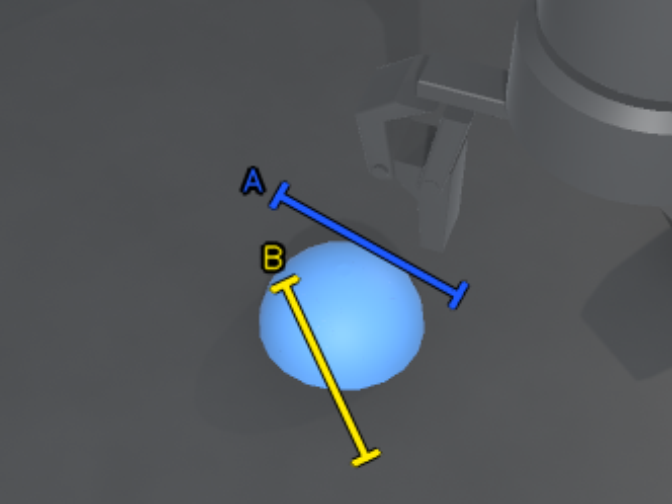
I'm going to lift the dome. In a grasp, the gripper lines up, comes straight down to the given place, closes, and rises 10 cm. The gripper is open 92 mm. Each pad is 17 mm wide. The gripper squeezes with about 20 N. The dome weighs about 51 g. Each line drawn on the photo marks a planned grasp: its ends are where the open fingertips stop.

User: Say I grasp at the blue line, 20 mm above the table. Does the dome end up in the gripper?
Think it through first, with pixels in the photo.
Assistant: Open fingertips: [279, 195] and [458, 295]
Way in: clear.
The fingers overlap it by 8 mm from their tips.
They meet a corner or a slope.
That's too steep for friction to hold.
Answer: No
